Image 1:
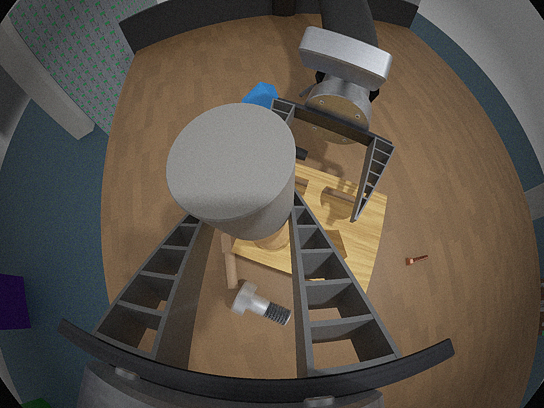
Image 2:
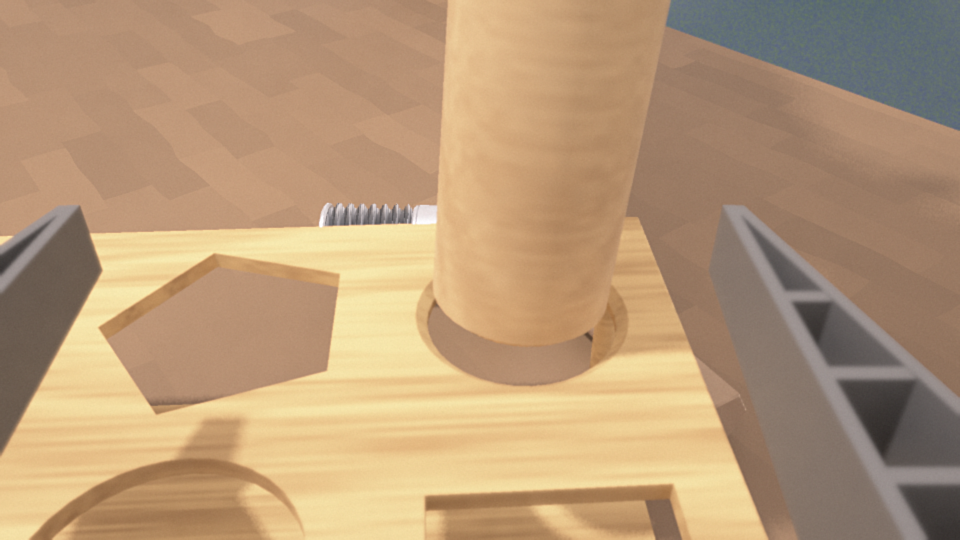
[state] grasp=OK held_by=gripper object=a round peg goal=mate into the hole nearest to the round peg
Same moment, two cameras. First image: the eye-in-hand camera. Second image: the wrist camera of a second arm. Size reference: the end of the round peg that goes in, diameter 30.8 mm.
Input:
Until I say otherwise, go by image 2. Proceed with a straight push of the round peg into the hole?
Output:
Not yet. Tilt the round peg's rear end 4° to the left and 2° nearer to the camera, pivoting on its lower end. Move the round peg 1.2 mm nearer to the camera. Then slide it straight in.

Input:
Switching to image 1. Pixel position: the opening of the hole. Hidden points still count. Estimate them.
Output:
(271, 231)

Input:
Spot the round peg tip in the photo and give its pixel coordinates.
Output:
(271, 232)

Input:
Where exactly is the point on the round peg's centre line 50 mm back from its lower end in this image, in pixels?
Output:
(264, 220)

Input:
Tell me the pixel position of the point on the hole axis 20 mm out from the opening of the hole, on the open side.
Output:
(271, 227)

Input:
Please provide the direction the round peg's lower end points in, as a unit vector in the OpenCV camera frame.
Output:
[0.08, 0.30, 0.95]

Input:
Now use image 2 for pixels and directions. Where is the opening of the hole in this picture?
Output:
(521, 311)

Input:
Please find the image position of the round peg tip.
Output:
(518, 298)

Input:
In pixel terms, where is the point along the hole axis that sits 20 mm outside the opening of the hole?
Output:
(525, 217)

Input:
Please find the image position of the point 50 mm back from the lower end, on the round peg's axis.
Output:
(555, 17)

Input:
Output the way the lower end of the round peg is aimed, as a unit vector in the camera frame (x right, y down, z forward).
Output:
[-0.08, 0.82, 0.57]

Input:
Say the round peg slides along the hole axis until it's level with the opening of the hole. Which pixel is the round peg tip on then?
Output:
(518, 307)

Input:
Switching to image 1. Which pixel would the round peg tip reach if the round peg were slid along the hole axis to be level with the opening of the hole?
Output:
(271, 232)

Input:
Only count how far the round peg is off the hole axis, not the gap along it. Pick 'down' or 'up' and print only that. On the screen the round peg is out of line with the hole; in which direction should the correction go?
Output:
up

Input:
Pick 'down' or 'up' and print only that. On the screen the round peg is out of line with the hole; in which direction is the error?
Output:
down
